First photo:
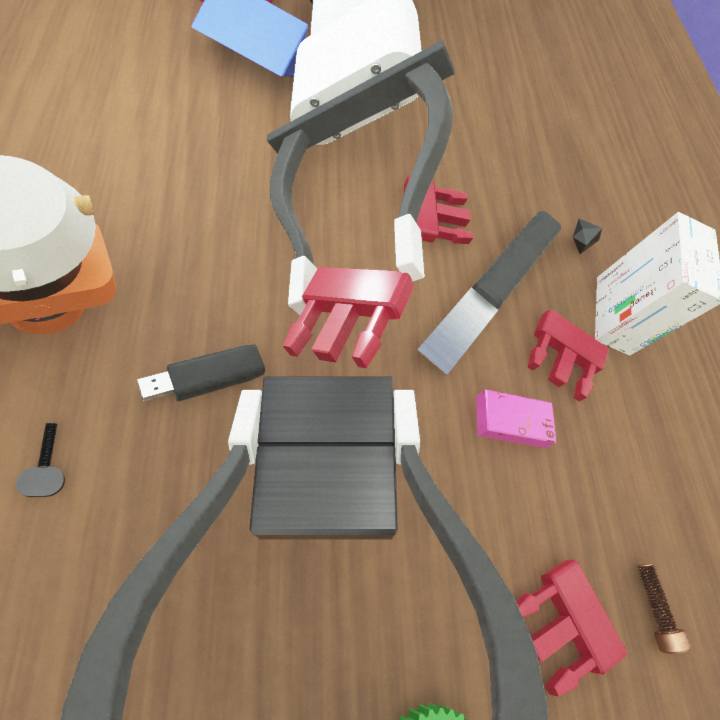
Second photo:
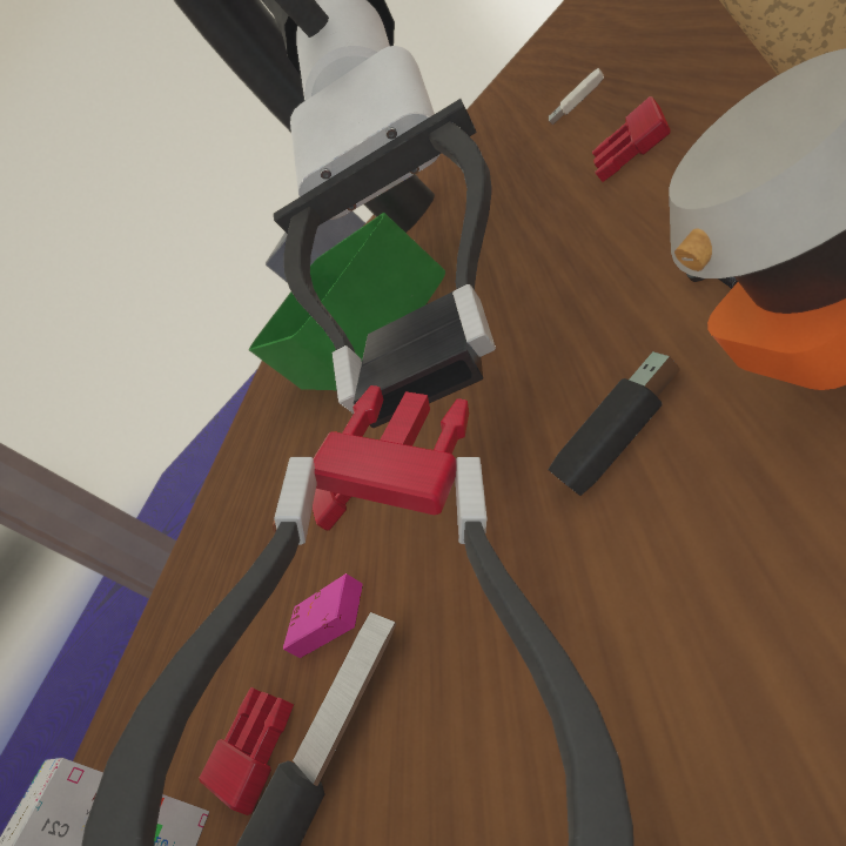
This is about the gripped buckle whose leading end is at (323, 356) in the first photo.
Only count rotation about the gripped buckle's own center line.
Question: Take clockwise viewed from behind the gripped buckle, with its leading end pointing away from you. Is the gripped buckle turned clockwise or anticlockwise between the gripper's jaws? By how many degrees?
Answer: anticlockwise, 9 deg
